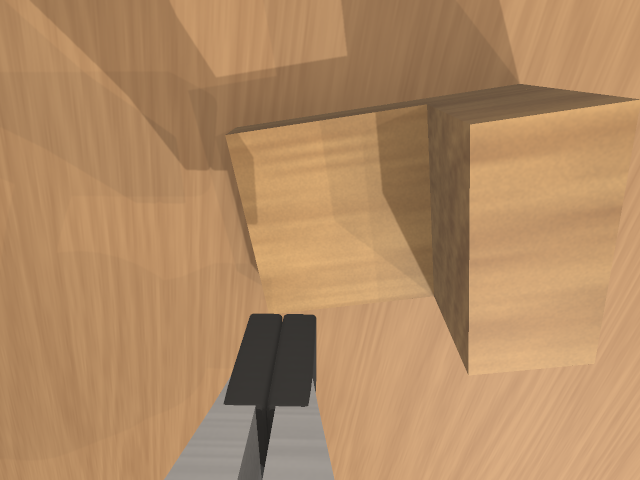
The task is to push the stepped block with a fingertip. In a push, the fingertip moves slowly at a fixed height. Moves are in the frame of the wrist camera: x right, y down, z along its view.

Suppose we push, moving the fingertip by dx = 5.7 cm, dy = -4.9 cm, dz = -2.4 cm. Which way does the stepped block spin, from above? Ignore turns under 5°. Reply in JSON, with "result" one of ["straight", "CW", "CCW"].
{"result": "CW"}
